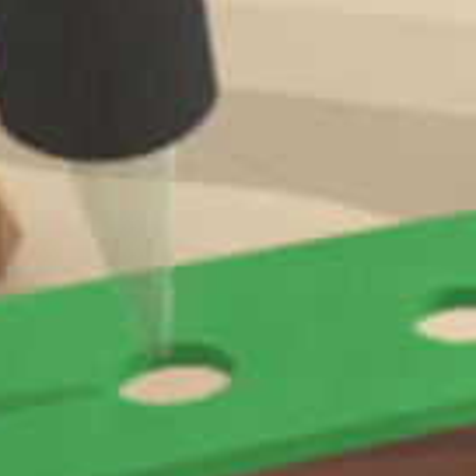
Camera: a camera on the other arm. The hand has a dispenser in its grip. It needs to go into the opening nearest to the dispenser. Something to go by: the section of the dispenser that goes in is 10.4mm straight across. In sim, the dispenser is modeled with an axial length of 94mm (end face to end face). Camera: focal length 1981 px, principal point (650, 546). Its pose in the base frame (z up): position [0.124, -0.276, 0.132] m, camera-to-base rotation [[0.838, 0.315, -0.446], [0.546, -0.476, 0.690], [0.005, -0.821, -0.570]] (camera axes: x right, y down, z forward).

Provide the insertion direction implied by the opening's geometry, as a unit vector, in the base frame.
[0.00, 0.00, -1.00]

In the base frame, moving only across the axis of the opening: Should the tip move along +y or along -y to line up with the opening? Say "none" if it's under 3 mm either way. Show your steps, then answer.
Move right ≈ 1.0 mm, along [0.66, 0.75, 0.00]
Move farther from the camera ≈ 1.8 mm, along [-0.75, 0.66, 0.00]
y: 1.0 × 0.75 + 1.8 × 0.66 = 1.9 mm
=> none

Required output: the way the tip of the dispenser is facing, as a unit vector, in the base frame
[-0.10, 0.13, -0.99]

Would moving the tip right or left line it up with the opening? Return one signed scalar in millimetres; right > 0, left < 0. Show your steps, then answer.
Tip at (158, 354), opening at (172, 372)
Gap along the axis ≈ 3.0 mm
Pushed straight in, it lands at (162, 383)
Its miss has a component of 11.6 px left
Scale that way ≈ 11.26 px/mm
Offset = 11.6 / 11.26 = 1.0 mm
=> 1.0

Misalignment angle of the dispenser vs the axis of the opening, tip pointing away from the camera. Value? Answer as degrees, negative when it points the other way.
9

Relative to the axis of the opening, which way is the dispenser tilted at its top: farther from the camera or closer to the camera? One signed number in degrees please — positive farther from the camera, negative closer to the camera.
-9

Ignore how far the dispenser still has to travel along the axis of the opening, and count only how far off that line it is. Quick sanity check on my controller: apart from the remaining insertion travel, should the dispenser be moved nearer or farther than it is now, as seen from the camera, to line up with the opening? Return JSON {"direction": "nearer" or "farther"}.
{"direction": "farther"}

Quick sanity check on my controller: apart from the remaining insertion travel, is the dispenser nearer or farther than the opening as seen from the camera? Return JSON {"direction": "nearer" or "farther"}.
{"direction": "nearer"}

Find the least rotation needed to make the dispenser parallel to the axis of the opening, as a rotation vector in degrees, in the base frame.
[-7, -6, 0]
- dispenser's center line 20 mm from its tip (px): (120, 164)
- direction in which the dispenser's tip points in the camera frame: [-0.02, 0.72, 0.70]
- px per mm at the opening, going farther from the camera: 5.3
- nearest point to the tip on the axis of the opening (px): (168, 343)
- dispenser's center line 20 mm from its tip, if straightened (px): (125, 145)
